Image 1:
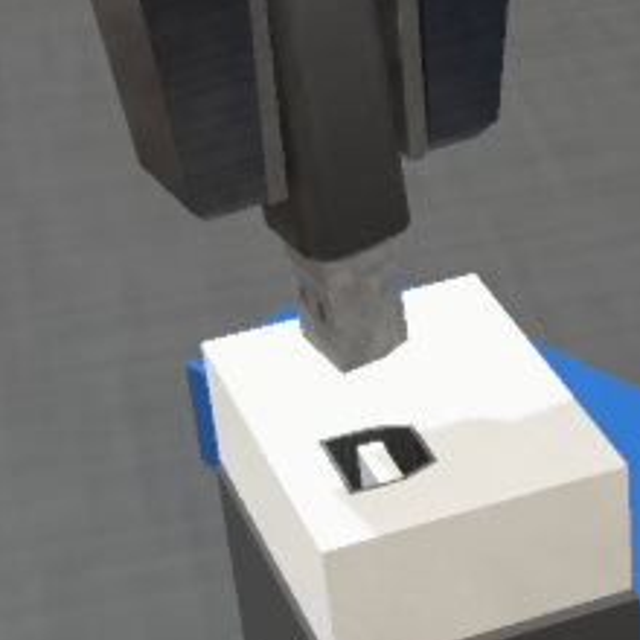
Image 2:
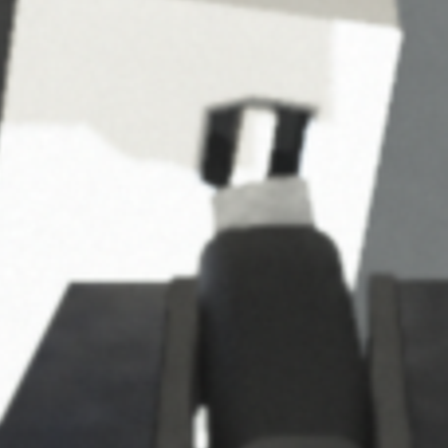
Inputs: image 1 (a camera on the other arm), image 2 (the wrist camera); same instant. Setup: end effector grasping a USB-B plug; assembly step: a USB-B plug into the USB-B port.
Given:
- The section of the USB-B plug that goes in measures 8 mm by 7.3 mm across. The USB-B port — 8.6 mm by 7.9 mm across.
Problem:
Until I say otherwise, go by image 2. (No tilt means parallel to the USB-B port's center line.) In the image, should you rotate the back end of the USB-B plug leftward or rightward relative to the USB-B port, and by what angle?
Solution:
Leftward, 3°
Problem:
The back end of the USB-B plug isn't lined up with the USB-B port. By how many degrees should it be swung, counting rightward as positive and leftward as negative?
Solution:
-3°
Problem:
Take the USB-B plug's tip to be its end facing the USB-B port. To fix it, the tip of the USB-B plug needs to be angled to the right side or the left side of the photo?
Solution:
It needs to be angled to the right side.
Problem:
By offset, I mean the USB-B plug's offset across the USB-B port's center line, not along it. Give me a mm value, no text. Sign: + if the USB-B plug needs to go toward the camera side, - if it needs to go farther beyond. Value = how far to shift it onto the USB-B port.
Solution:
1.0
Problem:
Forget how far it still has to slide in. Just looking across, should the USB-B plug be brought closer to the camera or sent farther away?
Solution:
closer
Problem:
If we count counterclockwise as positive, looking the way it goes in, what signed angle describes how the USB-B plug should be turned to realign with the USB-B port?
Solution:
-9°
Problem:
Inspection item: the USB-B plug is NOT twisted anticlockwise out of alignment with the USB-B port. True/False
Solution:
False
